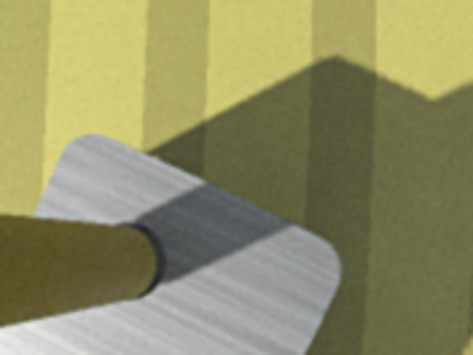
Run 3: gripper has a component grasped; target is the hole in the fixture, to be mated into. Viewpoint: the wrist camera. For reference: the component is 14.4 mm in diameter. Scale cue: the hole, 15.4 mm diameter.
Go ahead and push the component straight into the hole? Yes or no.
Yes. It's lined up and straight, so push it straight in.

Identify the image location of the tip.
x=118, y=263

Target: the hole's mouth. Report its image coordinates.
x=127, y=261

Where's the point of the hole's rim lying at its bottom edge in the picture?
x=127, y=300

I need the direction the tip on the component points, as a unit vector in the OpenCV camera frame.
[0.30, -0.08, 0.95]

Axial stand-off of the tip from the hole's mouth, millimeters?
Unclear when looking along the axis: about 0 to 9 mm. A look from the side would settle it.

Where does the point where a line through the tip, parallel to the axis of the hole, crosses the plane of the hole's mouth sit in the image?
x=127, y=262

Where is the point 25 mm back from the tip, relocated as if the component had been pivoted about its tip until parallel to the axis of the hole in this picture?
x=80, y=266
